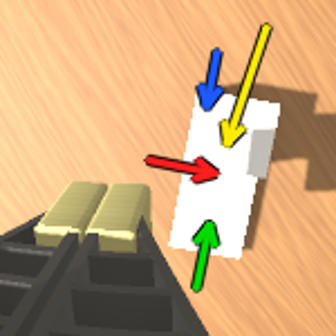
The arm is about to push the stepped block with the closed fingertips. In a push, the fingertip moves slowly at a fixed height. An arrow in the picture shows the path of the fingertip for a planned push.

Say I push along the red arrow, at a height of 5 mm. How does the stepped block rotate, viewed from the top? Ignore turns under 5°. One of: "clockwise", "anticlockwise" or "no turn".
anticlockwise
